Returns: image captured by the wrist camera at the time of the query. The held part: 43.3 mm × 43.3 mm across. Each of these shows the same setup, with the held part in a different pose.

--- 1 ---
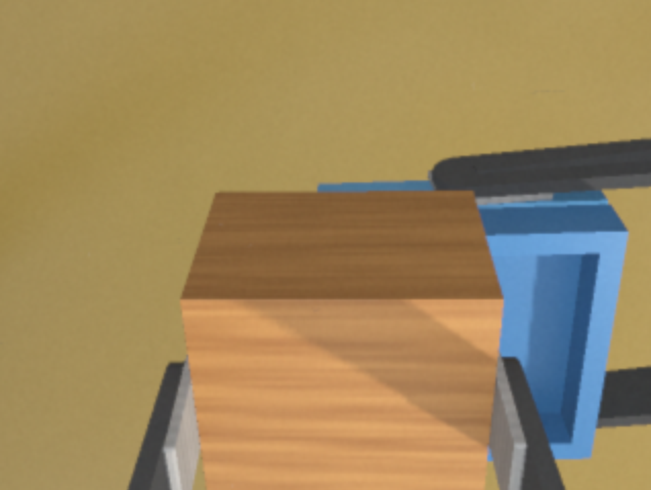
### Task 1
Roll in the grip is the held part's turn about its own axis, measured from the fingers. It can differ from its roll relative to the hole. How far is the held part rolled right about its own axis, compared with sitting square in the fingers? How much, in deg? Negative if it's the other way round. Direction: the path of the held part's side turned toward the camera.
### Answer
-0.1
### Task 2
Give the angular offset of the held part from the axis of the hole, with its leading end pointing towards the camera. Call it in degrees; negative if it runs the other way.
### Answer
0.1
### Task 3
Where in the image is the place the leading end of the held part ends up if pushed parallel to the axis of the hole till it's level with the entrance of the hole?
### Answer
(345, 291)
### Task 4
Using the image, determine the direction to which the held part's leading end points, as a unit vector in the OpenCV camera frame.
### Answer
[0.03, -0.48, 0.88]
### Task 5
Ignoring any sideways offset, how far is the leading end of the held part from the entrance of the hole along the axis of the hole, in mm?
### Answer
1.8 mm

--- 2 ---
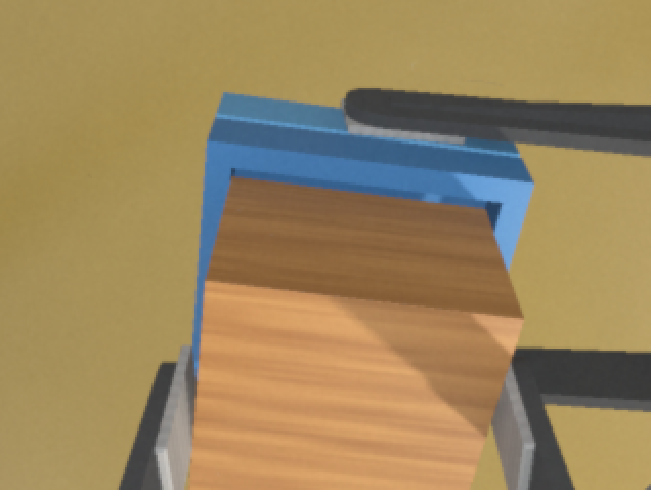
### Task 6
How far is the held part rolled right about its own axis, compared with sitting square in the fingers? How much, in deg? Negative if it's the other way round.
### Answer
9.3
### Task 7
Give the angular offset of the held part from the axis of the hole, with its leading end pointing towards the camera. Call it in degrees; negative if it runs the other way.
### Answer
-0.2
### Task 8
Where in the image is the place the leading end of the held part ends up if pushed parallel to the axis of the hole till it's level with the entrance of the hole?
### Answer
(340, 296)
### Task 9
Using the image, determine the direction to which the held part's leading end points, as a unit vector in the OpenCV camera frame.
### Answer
[0.01, -0.48, 0.88]
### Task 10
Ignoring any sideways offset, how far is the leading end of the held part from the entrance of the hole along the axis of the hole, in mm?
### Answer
0.2 mm

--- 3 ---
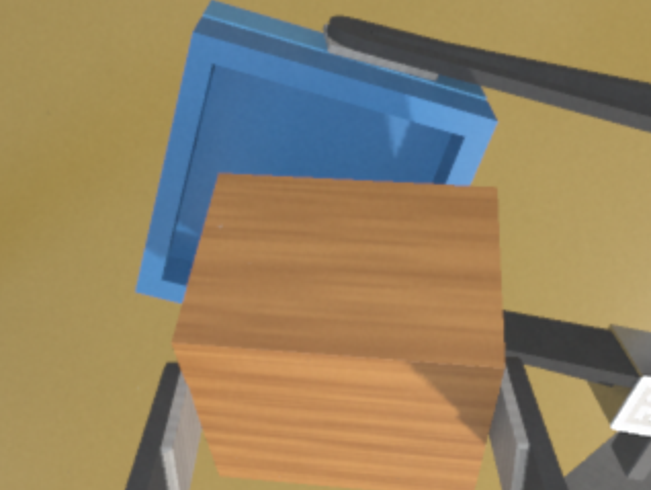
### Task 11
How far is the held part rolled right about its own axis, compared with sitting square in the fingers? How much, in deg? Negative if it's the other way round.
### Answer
-1.2
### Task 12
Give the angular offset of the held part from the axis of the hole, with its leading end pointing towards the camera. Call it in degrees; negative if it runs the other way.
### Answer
20.4
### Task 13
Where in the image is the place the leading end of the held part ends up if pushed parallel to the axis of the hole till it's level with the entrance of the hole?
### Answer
(356, 228)
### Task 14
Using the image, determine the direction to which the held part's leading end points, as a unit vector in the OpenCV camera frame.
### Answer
[0.11, -0.75, 0.65]
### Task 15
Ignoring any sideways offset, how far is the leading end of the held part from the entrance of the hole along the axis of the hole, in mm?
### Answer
12.7 mm

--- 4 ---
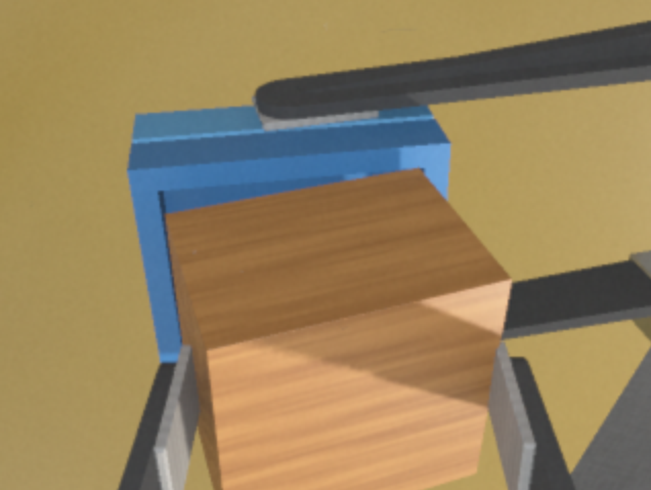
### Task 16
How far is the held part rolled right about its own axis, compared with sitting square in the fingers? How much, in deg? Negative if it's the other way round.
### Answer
1.8
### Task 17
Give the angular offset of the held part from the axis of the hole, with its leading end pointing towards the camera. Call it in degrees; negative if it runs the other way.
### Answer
4.9
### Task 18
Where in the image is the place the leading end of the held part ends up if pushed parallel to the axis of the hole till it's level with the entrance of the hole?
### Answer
(296, 272)
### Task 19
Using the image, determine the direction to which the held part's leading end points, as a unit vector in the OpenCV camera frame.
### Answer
[-0.33, -0.54, 0.77]
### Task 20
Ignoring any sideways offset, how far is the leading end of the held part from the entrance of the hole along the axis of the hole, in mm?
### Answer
5.5 mm

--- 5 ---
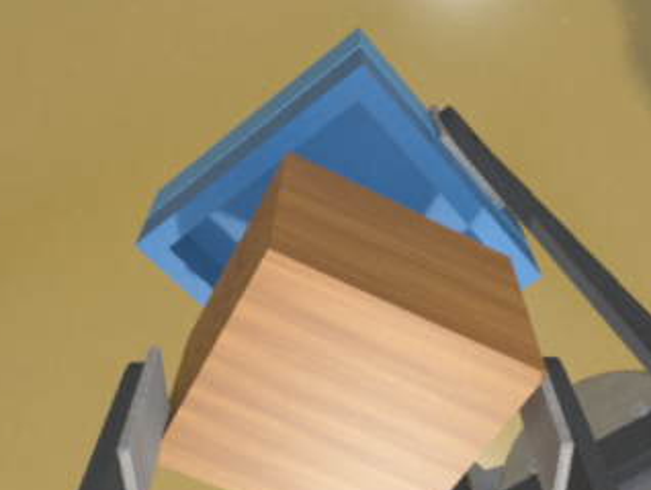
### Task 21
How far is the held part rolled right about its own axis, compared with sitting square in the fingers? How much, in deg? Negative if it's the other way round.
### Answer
28.3
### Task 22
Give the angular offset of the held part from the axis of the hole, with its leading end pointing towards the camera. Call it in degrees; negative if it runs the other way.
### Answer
-0.4
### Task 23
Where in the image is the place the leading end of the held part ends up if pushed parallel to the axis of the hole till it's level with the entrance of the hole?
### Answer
(342, 272)
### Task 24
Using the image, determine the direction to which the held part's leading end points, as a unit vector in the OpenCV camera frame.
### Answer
[0.04, -0.47, 0.88]
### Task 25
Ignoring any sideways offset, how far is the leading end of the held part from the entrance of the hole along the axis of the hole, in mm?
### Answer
8.4 mm

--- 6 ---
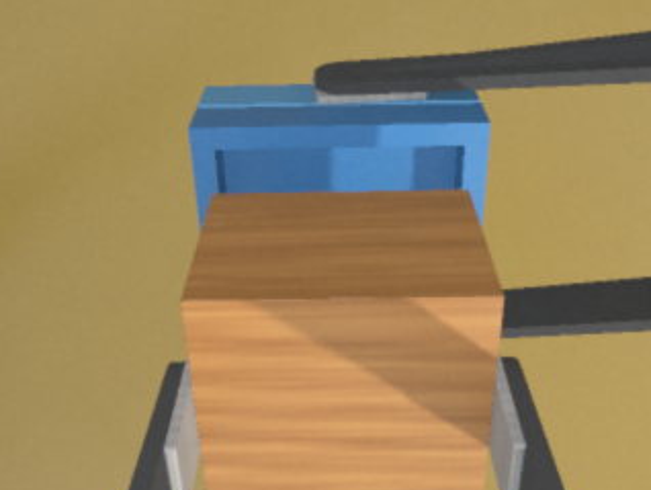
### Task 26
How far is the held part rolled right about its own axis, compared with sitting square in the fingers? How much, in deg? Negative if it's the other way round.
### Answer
0.0
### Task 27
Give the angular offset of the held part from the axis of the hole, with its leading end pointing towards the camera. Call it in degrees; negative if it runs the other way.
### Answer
0.0
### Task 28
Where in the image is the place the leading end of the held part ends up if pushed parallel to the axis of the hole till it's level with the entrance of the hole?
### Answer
(341, 254)
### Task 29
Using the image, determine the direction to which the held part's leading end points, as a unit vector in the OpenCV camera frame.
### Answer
[0.01, -0.48, 0.88]
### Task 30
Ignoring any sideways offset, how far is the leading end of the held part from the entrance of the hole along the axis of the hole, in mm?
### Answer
14.8 mm

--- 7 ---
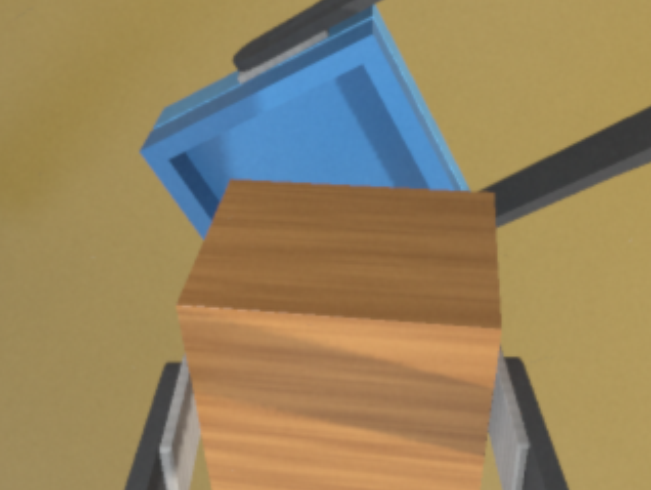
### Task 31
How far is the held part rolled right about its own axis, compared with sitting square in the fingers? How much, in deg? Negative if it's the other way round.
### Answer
-0.5
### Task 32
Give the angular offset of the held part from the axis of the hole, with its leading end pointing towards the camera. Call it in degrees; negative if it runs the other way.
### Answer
5.0
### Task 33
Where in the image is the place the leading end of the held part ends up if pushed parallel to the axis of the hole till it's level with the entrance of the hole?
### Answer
(362, 197)
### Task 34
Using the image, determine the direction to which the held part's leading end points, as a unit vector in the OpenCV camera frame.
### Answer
[0.14, -0.58, 0.80]
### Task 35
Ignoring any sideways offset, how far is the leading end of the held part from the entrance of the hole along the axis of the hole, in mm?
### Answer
31.4 mm

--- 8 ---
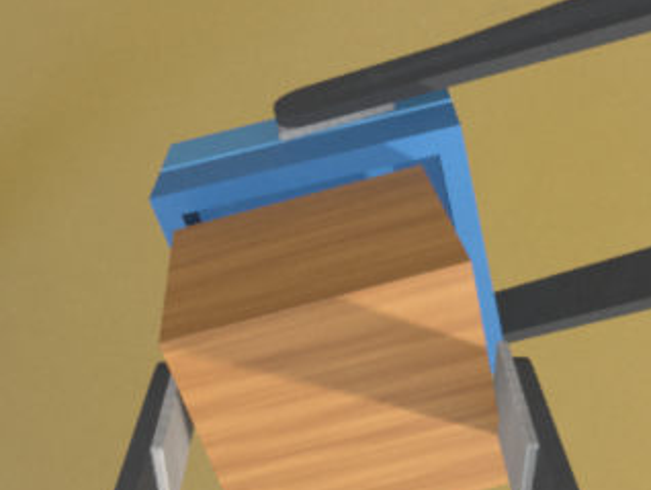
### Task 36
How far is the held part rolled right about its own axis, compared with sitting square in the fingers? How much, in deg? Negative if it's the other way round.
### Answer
-12.3
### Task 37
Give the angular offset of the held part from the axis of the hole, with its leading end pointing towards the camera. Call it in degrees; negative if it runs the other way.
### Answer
-2.1
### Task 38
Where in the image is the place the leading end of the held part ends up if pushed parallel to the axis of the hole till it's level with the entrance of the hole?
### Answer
(327, 287)
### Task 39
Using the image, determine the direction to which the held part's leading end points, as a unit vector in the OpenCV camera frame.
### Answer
[-0.11, -0.46, 0.88]
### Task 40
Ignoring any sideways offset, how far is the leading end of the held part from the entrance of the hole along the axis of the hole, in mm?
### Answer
3.8 mm
